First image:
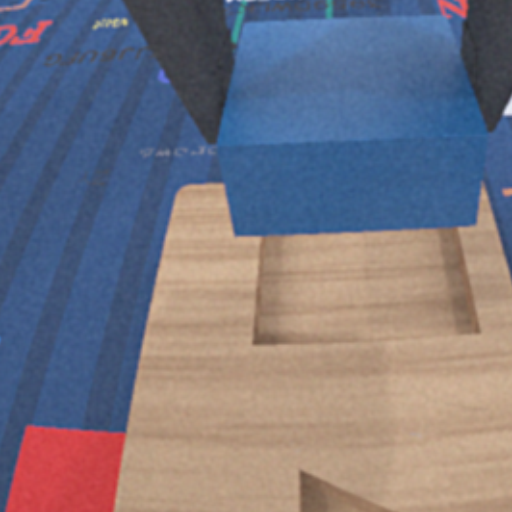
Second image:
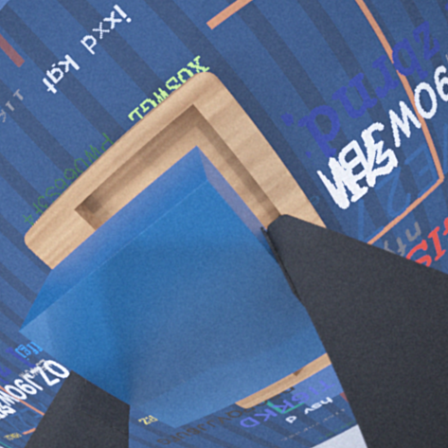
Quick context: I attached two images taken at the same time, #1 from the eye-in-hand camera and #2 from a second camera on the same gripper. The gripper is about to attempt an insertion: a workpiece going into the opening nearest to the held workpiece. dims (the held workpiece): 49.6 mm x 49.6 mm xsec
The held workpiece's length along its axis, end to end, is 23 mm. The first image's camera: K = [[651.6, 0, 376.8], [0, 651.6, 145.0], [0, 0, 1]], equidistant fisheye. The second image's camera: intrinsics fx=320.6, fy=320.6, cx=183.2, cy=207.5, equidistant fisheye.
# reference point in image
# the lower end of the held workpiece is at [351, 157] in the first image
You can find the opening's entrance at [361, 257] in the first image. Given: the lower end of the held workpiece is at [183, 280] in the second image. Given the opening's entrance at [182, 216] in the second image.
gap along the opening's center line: 0.0351 m
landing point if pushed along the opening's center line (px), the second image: [180, 221]
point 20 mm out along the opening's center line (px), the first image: [359, 202]
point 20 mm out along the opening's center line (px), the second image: [184, 245]
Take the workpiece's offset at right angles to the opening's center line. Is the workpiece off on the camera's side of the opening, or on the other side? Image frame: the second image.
the other side
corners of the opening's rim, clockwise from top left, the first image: [264, 193], [448, 185], [481, 333], [252, 345]
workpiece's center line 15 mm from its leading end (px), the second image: [184, 320]
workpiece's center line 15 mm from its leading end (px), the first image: [349, 103]
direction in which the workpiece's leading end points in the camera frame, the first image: [0.00, 0.79, 0.61]
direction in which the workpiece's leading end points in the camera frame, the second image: [-0.03, -0.40, 0.92]
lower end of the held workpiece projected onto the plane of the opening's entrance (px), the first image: [354, 260]
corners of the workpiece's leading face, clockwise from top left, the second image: [51, 270], [196, 145], [308, 283], [174, 365]
